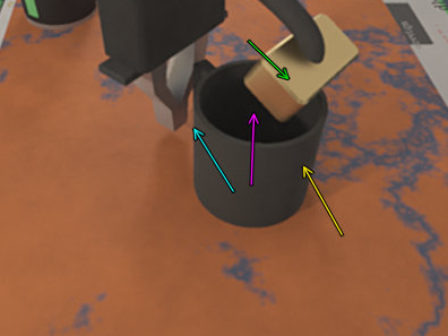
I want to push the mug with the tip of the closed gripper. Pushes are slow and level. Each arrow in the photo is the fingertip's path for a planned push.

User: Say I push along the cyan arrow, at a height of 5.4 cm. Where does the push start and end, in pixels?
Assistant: From [233, 191] to [194, 129]

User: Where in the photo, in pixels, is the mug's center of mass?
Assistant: [249, 146]

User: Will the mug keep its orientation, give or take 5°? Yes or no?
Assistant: No
